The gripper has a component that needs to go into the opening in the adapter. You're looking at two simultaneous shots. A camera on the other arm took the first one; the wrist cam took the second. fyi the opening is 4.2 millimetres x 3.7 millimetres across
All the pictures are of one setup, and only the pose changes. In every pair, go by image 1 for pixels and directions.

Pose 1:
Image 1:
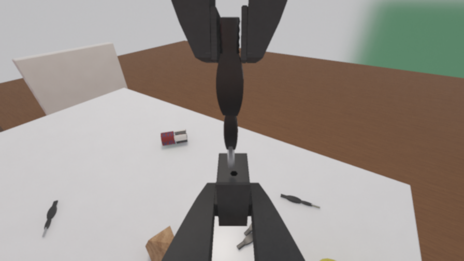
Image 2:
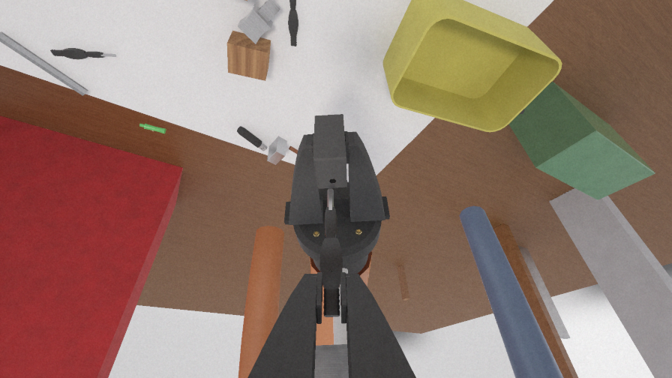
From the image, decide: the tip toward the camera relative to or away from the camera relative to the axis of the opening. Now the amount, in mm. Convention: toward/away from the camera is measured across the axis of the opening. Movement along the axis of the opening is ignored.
toward, 1.0 mm
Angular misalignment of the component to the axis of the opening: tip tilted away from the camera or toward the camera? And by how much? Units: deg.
away, 0.7°
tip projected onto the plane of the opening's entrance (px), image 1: (231, 174)

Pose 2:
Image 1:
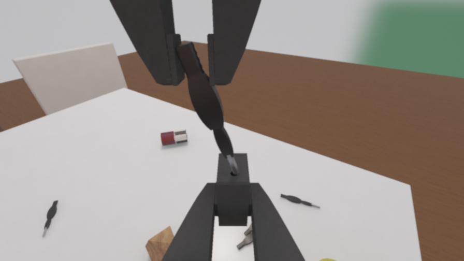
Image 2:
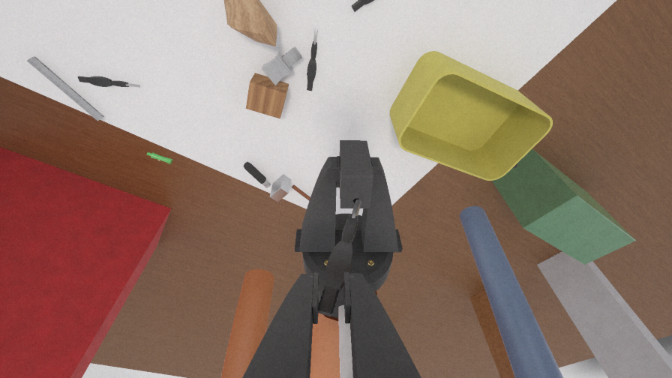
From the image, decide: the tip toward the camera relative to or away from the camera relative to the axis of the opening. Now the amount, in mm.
away, 0.3 mm
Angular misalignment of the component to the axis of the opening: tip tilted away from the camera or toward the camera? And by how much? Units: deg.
away, 4.0°
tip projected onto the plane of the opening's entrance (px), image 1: (236, 173)

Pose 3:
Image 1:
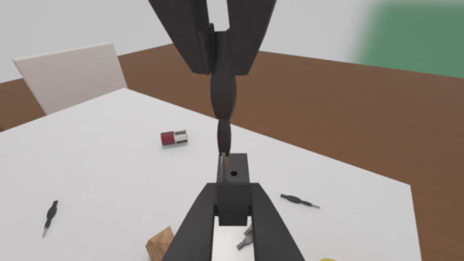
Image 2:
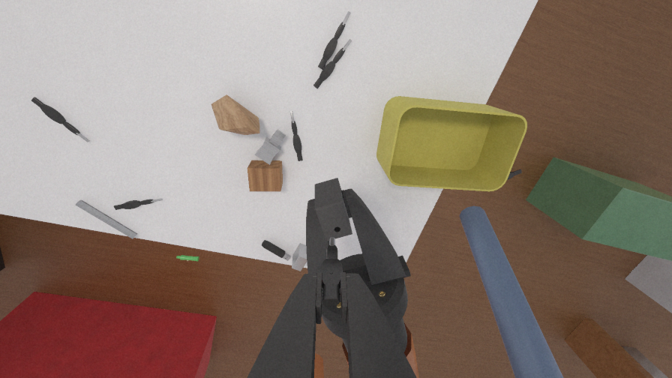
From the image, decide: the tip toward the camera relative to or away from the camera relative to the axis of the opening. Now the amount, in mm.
toward, 4.6 mm
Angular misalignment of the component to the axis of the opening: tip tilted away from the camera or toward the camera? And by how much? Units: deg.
toward, 13.6°
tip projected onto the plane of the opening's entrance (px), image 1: (224, 179)

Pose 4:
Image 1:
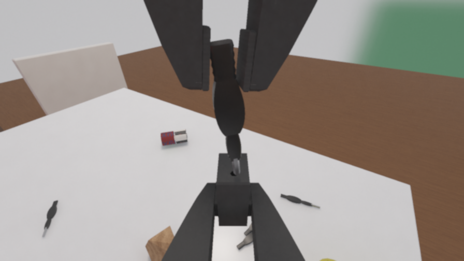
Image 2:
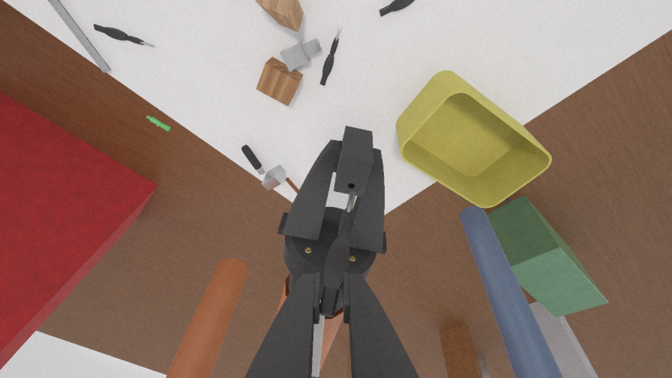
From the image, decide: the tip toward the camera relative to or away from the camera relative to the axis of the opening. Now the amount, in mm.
toward, 2.2 mm
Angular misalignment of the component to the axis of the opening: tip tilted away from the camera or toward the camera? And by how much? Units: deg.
away, 14.3°
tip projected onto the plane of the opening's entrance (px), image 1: (236, 176)

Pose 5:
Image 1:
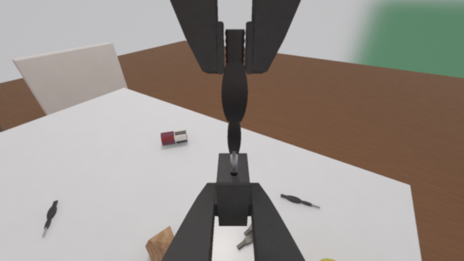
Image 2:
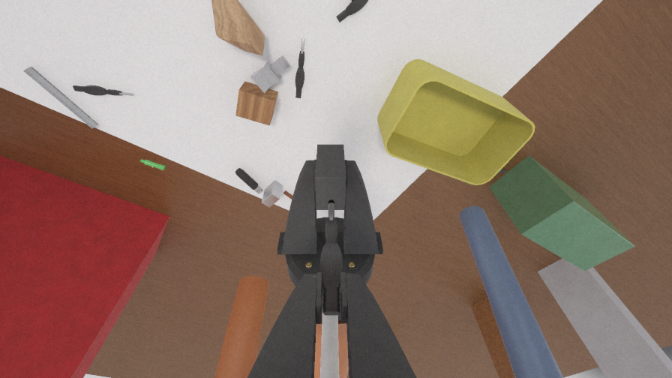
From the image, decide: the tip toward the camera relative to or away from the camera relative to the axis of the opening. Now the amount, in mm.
0.0 mm
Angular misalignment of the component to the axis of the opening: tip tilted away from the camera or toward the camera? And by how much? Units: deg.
0.0°
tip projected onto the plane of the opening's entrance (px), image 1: (233, 173)

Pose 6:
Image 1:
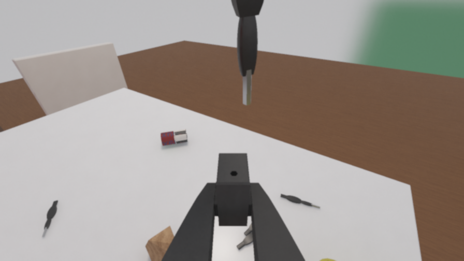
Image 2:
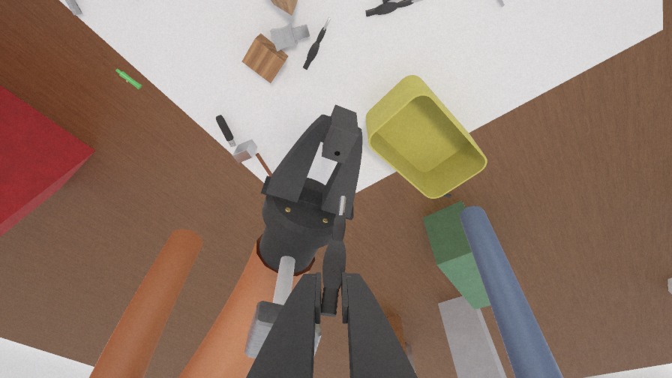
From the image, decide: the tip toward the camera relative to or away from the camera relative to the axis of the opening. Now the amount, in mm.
toward, 2.3 mm
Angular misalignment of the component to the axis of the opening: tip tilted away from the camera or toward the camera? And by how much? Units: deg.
away, 8.7°
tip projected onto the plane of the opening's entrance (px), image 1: (243, 176)
